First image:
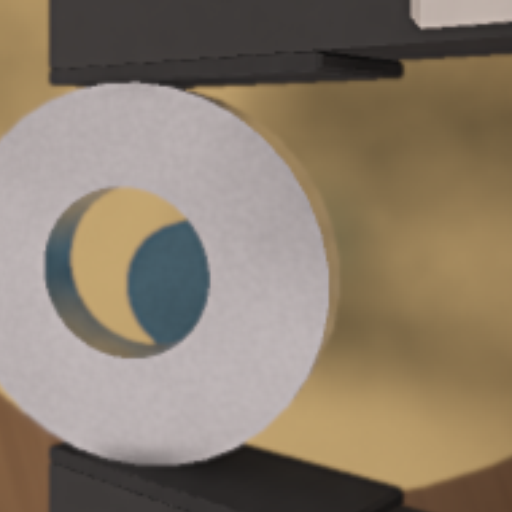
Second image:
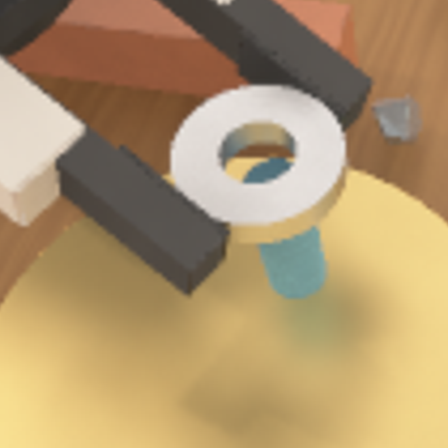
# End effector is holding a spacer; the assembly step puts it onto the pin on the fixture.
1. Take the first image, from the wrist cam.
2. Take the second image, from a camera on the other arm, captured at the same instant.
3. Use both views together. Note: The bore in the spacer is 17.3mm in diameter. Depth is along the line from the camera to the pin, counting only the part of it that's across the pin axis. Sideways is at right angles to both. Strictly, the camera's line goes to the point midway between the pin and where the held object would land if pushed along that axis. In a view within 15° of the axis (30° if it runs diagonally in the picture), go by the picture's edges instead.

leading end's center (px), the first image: [146, 263]
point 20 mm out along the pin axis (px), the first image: [140, 316]
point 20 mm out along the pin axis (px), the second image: [261, 132]
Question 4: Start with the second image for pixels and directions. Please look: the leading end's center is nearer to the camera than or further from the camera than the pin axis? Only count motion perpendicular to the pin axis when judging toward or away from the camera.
nearer
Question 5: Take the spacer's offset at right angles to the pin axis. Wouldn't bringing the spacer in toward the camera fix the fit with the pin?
No
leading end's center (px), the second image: [262, 172]
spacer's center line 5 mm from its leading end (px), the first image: [131, 269]
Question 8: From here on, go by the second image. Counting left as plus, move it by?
-2.0 mm
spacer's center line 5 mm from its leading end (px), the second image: [259, 159]
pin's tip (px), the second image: [274, 185]
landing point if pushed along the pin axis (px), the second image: [270, 201]
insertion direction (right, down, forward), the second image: [0.03, 0.50, 0.87]
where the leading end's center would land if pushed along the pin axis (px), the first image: [175, 253]
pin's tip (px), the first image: [192, 289]
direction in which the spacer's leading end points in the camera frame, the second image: [0.01, 0.50, 0.87]
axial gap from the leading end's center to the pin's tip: 11.2 mm
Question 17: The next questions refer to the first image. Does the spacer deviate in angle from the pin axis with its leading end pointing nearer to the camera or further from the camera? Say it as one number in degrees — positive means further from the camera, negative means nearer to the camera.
-1
